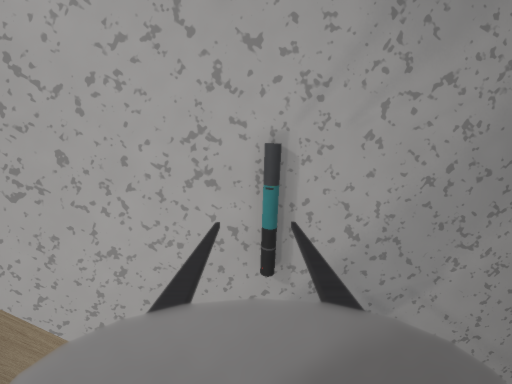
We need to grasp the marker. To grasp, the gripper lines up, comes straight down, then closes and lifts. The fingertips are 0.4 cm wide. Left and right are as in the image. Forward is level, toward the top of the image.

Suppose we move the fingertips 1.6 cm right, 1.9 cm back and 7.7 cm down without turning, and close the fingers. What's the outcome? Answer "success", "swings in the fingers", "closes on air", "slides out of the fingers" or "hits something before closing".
success

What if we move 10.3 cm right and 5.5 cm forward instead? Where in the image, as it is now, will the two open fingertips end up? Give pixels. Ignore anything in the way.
(388, 139) and (465, 138)

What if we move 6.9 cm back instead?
(223, 311) and (287, 310)
